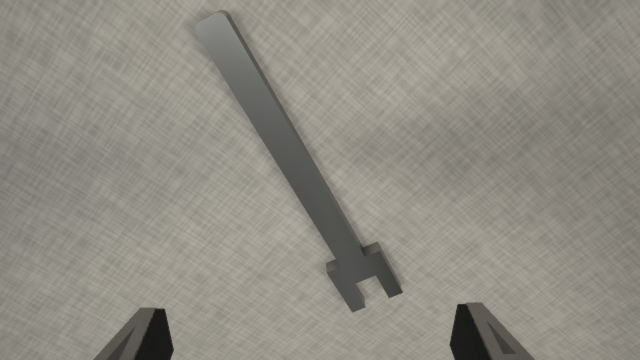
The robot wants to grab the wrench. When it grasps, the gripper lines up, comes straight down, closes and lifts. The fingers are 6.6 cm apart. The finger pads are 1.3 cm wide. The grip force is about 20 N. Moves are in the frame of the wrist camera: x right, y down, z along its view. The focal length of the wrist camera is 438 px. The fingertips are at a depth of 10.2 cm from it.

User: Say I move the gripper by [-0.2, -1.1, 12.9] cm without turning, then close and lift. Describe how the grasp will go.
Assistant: It's held firmly, and lifts cleanly.
